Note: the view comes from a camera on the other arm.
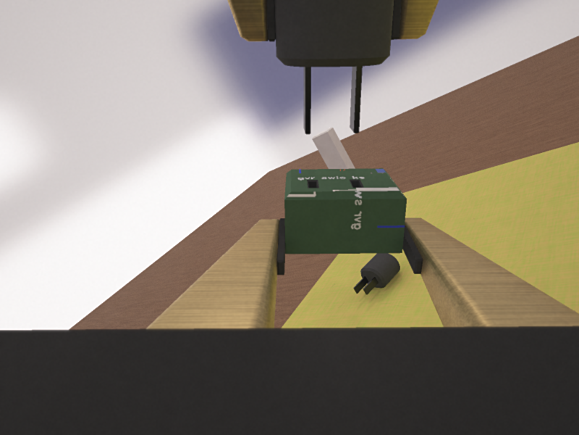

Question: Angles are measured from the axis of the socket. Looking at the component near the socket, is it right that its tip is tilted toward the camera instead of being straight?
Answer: No
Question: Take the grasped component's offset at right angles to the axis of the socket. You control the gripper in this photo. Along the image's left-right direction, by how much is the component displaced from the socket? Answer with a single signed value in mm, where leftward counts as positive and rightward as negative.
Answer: +1.4 mm
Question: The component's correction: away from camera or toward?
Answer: Away from the camera.
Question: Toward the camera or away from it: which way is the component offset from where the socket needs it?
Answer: Toward
